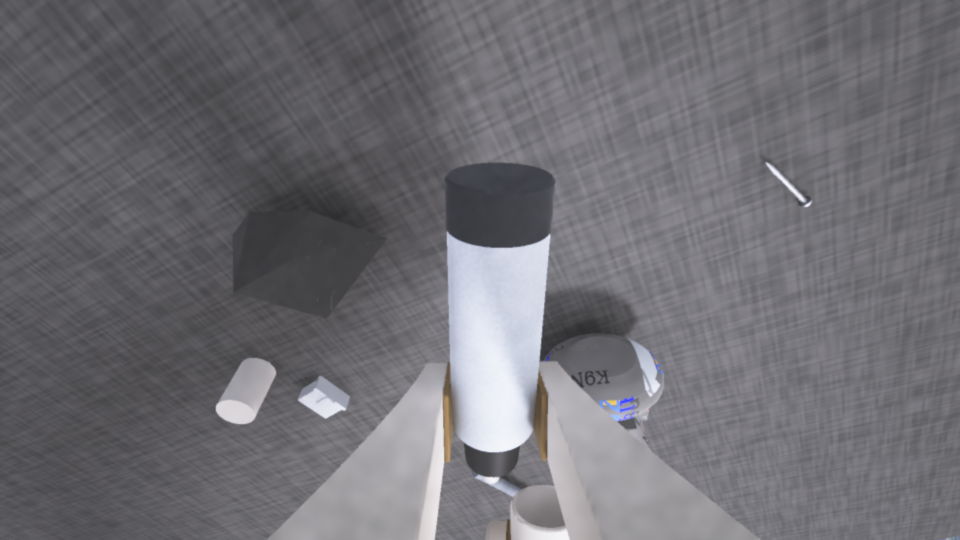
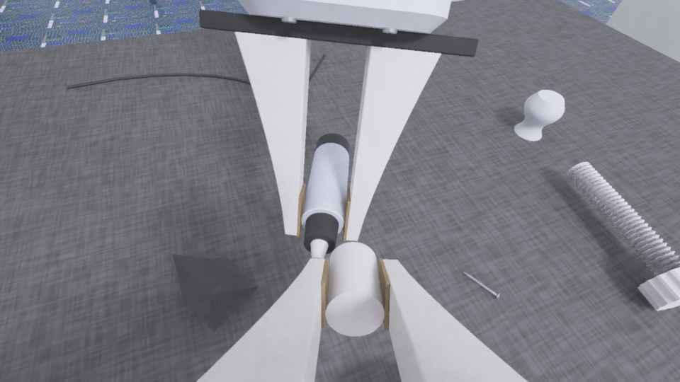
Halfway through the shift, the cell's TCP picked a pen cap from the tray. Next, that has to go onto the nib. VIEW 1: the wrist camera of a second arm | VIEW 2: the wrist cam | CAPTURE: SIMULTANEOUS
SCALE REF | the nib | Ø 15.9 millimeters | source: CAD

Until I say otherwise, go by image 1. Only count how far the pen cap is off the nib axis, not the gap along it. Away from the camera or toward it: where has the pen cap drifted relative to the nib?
Toward it
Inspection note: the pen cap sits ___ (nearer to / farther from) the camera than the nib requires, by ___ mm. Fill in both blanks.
Nearer to, 4.4 mm
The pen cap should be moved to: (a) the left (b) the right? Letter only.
a
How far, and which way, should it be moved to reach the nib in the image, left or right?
15.5 mm left
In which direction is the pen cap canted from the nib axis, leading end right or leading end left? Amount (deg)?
left, 4 deg
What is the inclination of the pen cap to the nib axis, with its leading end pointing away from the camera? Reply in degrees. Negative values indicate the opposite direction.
18
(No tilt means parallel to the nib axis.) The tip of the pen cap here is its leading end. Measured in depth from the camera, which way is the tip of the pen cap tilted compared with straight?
Away from the camera
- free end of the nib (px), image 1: (491, 476)
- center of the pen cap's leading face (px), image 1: (546, 505)
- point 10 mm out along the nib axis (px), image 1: (490, 499)
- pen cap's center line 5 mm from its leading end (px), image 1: (546, 522)
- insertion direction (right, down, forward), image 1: [0.01, -0.89, -0.45]
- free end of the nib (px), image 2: (317, 260)
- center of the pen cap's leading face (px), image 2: (352, 261)
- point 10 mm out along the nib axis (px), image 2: (314, 281)
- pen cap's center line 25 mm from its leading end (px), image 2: (354, 306)
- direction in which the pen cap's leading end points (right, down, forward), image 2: [0.02, -0.40, 0.92]
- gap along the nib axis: 3.4 mm
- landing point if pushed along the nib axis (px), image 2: (353, 254)
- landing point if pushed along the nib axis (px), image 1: (547, 497)
